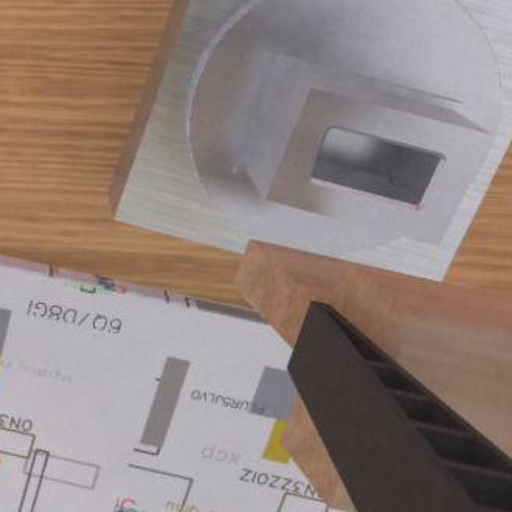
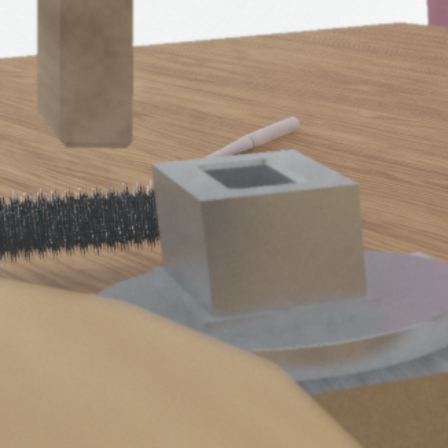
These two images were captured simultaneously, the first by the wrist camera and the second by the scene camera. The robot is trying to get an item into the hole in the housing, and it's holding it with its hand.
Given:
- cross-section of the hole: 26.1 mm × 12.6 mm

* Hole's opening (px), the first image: (376, 168)
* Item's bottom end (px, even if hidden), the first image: (292, 273)
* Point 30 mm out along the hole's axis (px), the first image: (427, 216)
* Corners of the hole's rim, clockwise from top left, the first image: (331, 128), (443, 158), (420, 207), (310, 178)
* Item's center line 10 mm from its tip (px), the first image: (309, 288)
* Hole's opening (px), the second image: (250, 173)
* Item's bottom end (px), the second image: (83, 132)
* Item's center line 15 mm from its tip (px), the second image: (83, 50)
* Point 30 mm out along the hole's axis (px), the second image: (234, 8)
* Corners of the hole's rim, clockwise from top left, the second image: (200, 165), (265, 159), (303, 181), (234, 188)
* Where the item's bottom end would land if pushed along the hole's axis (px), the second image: (89, 177)
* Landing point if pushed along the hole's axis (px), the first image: (282, 258)
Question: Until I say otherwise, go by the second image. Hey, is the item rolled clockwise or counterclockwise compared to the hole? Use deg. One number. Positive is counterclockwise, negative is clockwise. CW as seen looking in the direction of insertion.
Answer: 1
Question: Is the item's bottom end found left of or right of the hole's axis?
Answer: Left
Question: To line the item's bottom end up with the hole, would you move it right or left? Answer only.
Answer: Right
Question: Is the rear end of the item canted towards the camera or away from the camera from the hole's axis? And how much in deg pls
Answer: 4° towards
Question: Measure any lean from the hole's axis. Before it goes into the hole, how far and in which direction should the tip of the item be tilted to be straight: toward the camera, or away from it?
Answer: 4° toward the camera
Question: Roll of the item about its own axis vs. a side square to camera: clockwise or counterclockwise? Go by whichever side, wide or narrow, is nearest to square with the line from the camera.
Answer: Counterclockwise
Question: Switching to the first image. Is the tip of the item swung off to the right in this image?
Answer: No.
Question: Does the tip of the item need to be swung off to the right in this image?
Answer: Yes.
